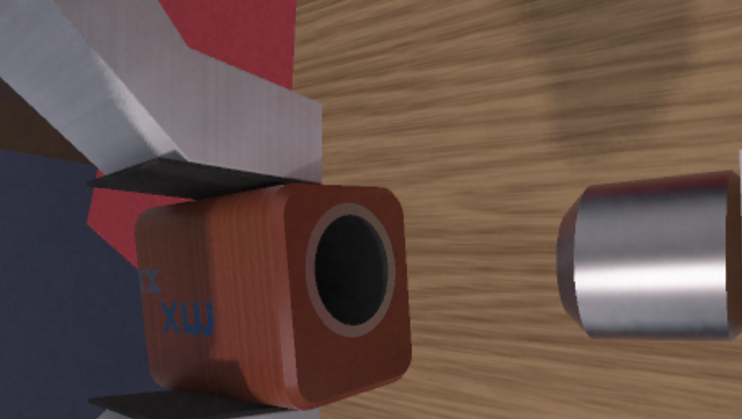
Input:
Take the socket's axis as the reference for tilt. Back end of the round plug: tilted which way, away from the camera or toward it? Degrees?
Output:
Away from the camera, 8°

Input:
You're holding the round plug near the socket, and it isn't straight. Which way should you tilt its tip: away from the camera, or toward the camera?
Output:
away

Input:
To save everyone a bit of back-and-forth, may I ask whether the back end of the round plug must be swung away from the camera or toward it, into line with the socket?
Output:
Toward

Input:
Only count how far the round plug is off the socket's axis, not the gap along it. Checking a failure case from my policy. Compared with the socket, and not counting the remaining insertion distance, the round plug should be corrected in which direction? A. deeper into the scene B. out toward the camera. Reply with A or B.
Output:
A
